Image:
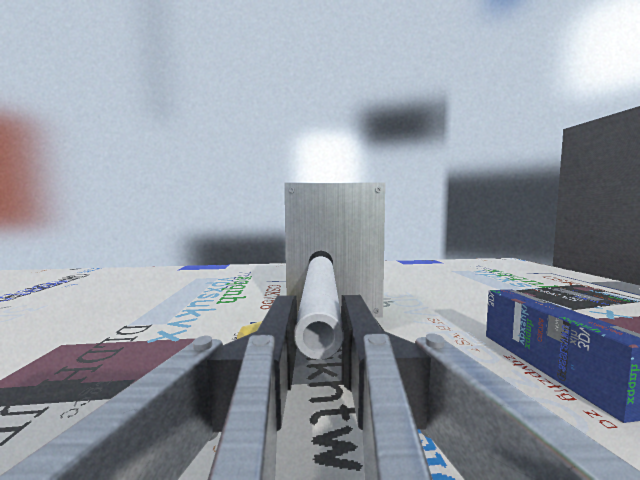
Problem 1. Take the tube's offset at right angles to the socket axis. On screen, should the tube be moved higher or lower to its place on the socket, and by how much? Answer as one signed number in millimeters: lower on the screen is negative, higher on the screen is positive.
+2.9 mm
